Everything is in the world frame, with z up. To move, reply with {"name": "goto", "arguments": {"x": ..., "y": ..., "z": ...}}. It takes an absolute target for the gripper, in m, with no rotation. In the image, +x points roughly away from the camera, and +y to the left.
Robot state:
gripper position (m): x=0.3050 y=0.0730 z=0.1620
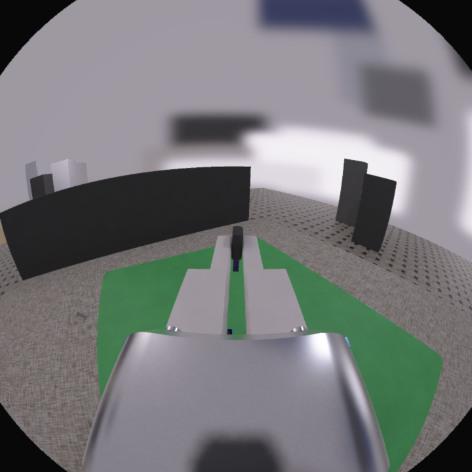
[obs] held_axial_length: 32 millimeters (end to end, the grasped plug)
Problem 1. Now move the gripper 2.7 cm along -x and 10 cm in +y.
{"name": "goto", "arguments": {"x": 0.2780, "y": 0.1730, "z": 0.1620}}
